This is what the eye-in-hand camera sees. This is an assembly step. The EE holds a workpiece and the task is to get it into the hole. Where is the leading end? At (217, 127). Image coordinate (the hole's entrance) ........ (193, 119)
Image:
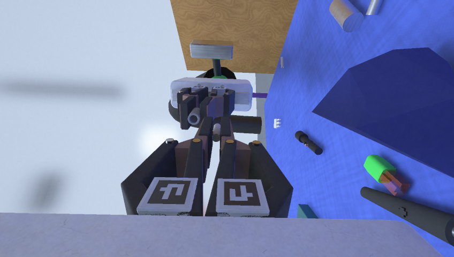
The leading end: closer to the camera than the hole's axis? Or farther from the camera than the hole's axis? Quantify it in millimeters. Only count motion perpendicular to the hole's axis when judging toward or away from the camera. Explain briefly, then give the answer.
Leading end at (217, 127), hole at (193, 119)
Gap along the axis ≈ 0.7 mm
Pushed straight in, it lands at (217, 126)
Its miss has a component of 0.1 px farther from the camera
Scale that way ≈ 1.02 px/mm
Offset = 0.1 / 1.02 = 0.1 mm
Final answer: farther, 0.1 mm

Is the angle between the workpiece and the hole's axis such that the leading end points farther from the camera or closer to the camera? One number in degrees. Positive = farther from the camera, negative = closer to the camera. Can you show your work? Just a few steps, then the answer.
Leading end at (217, 127)
20 mm back along its center line: (216, 134)
If it were straight, that would be at (216, 135)
The difference has a component of 0.9 px closer to the camera
At about 1.12 px/mm, that's 0.9 / 1.12 = 0.8 mm
Its tail end leans asin(0.8 / 20) = 2° that way, so its leading end points farther from the camera
Final answer: 2

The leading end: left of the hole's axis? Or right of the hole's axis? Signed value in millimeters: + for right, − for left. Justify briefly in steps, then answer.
Leading end at (217, 127), hole at (193, 119)
Gap along the axis ≈ 0.7 mm
Pushed straight in, it lands at (217, 126)
Its miss has a component of 25.0 px right
Scale that way ≈ 1.09 px/mm
Offset = 25.0 / 1.09 = 22.9 mm
Final answer: 22.9
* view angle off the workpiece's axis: 18 deg
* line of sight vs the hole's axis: 20 deg
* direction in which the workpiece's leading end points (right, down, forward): [-0.01, -0.31, 0.95]
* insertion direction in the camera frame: [-0.01, -0.34, 0.94]
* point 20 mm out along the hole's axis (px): (189, 126)
